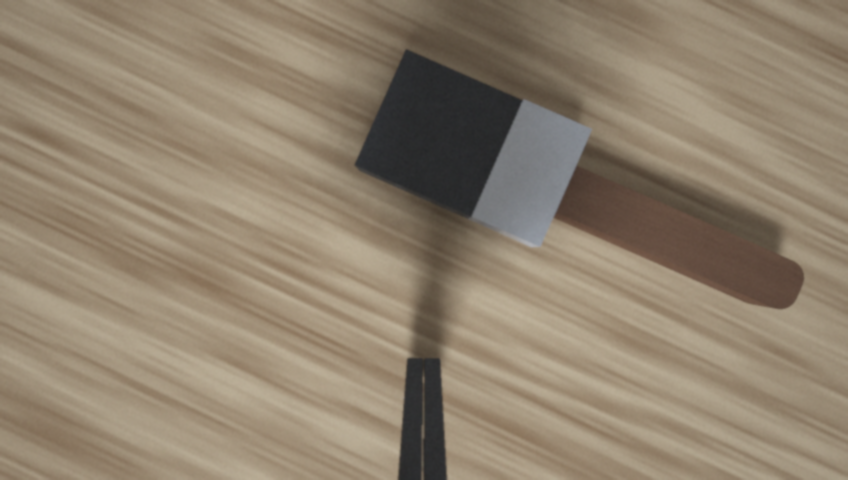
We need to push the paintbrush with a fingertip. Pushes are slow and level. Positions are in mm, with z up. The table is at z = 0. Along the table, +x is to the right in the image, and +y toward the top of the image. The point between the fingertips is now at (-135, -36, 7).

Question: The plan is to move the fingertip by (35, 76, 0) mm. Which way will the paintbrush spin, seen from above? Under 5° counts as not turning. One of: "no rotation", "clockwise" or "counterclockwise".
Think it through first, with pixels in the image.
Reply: The push goes from (423, 373) to (518, 164).
In the image, it goes mostly up.
The center of mass is at (547, 184).
The push's line passes left of the center of mass.
Pushing up, left of the center of mass, turns it clockwise.
Answer: clockwise
